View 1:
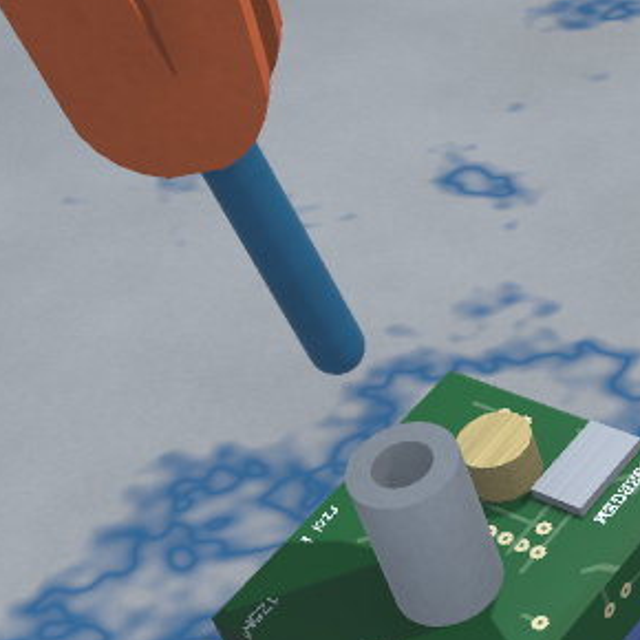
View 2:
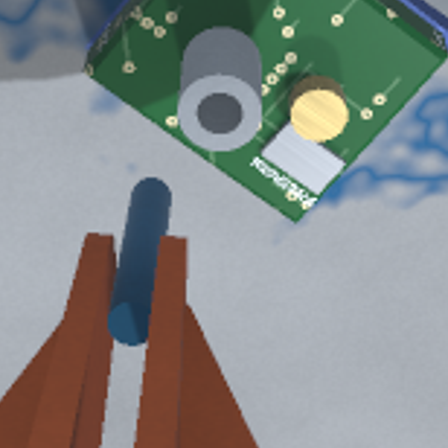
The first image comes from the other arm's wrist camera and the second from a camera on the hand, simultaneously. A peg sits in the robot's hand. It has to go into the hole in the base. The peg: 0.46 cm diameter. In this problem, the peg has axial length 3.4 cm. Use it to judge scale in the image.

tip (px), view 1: [347, 365]
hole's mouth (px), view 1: [402, 464]
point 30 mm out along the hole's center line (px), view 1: [294, 197]
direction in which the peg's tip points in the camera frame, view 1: [0.33, 0.71, 0.62]
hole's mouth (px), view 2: [219, 113]
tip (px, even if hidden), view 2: [152, 190]
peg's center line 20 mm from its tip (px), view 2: [141, 262]
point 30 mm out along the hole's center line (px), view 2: [215, 232]
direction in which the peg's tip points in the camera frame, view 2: [0.02, -0.17, 0.98]
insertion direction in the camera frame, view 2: [0.02, -0.28, 0.96]
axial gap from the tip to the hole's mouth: 18.4 mm
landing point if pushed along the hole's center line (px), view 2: [160, 121]
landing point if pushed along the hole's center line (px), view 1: [411, 523]
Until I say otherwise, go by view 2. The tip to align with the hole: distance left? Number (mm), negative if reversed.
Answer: -7.2
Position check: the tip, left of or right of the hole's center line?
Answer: left
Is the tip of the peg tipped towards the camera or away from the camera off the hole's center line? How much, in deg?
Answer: 6° away
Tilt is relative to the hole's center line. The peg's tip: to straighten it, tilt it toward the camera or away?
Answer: Toward, by 6°.
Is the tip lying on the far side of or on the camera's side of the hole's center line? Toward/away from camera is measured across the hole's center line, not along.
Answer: far side
